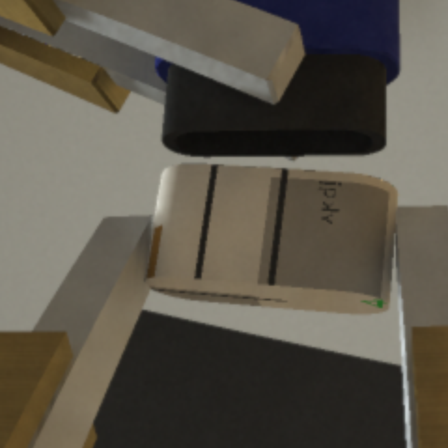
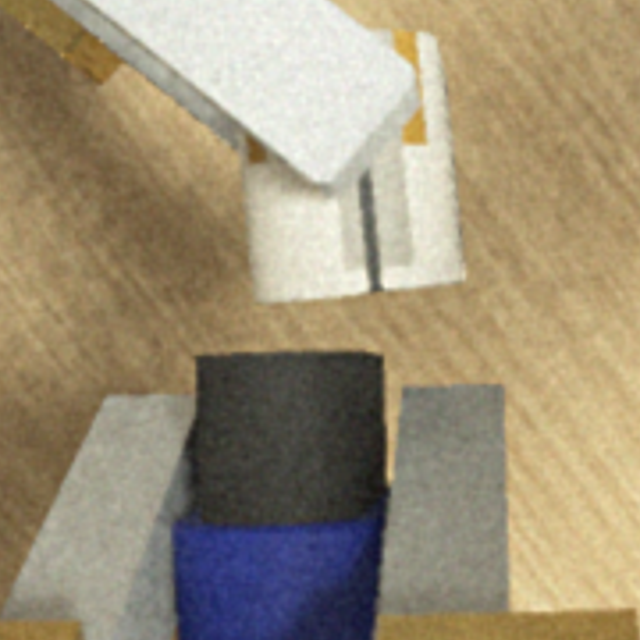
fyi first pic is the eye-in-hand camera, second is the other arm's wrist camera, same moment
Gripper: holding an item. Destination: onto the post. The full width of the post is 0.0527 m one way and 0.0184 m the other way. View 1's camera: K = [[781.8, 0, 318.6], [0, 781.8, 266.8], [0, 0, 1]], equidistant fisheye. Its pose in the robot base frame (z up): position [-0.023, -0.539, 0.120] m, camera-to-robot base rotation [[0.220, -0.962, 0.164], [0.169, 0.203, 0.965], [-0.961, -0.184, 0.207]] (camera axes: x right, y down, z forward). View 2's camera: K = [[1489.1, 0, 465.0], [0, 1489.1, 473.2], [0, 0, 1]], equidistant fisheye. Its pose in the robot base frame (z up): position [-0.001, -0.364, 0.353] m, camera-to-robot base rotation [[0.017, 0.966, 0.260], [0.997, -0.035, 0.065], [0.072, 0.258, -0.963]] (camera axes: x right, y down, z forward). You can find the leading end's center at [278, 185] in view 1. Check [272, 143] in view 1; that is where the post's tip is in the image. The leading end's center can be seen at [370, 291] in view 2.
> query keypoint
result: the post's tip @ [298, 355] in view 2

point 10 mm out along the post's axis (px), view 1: [270, 183]
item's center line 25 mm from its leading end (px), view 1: [266, 286]
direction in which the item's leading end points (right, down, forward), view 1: [0.10, -0.96, 0.26]
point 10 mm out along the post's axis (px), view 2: [296, 274]
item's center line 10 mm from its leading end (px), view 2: [362, 210]
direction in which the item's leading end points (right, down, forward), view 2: [0.10, 0.99, 0.13]
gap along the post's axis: 7.5 mm
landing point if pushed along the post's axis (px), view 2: [372, 352]
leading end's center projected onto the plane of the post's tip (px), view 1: [280, 156]
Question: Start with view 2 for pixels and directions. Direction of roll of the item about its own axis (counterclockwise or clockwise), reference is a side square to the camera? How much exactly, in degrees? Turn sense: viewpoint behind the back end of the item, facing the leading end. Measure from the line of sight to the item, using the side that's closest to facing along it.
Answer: clockwise, 5°
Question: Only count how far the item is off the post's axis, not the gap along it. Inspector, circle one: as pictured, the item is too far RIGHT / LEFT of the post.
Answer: Right
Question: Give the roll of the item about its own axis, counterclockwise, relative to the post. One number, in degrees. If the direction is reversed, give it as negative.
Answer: 0
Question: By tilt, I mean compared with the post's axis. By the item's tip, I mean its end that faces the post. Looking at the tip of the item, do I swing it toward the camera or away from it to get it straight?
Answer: Toward
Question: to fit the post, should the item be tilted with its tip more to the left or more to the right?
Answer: left
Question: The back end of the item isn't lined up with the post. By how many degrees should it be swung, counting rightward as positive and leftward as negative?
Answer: +4°
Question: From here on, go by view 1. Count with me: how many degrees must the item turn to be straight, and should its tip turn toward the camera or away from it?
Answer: 3 degrees, toward the camera.
